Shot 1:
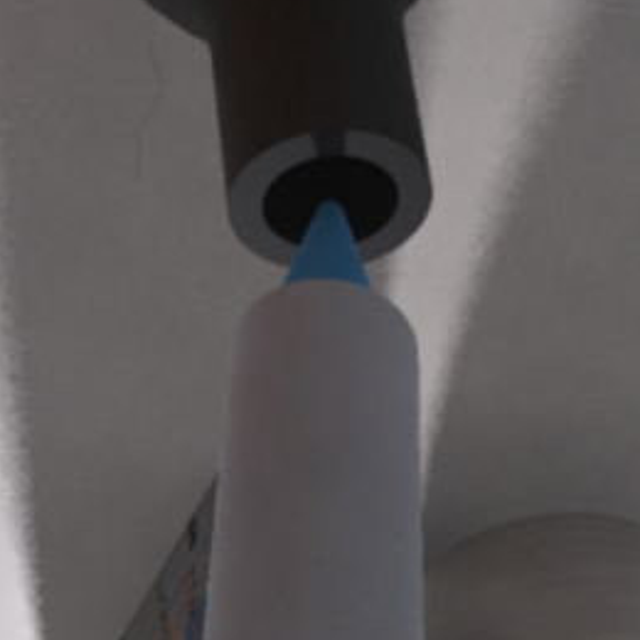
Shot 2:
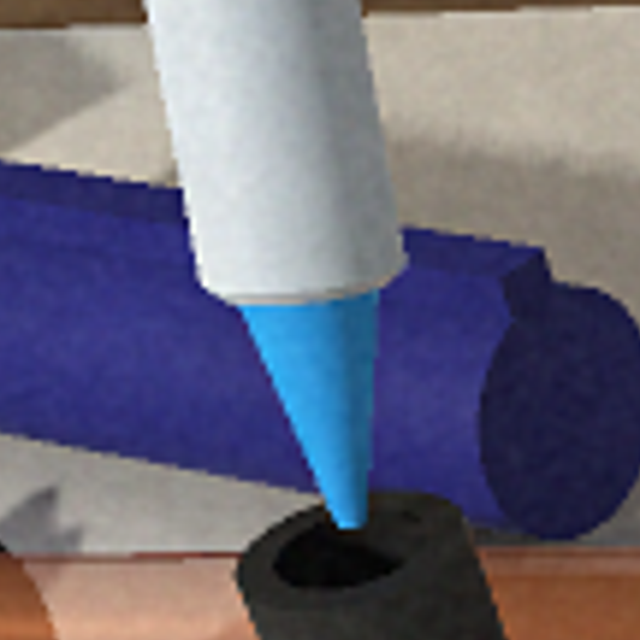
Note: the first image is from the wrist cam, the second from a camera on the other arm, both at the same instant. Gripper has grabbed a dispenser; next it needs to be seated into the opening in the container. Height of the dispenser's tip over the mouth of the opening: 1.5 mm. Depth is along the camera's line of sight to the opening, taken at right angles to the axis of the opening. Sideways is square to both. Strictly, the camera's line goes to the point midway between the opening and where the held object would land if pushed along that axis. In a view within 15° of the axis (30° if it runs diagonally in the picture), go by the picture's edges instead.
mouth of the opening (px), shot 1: (330, 203)
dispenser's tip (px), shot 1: (330, 211)
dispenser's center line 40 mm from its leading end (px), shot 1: (315, 584)
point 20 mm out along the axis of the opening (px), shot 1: (361, 418)
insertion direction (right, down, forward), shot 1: [-0.11, -0.80, 0.58]
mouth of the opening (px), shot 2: (351, 549)
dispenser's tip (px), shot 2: (352, 524)
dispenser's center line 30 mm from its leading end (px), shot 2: (269, 85)
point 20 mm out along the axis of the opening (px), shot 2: (256, 292)
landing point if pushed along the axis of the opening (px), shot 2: (358, 542)
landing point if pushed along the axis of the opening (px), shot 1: (328, 196)

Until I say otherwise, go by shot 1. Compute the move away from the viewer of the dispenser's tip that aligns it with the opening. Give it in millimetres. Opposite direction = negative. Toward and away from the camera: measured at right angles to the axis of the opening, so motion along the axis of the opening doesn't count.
0.8

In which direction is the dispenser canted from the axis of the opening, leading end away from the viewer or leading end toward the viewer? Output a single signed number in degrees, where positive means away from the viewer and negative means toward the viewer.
15

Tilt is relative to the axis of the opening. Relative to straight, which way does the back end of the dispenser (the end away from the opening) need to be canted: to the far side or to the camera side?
Far side

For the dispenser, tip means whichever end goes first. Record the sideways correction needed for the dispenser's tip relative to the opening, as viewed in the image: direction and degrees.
Left, 6°

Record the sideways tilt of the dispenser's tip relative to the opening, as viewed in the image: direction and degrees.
Right, 6°

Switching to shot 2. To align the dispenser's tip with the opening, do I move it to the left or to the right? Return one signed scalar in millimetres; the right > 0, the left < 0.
-0.6
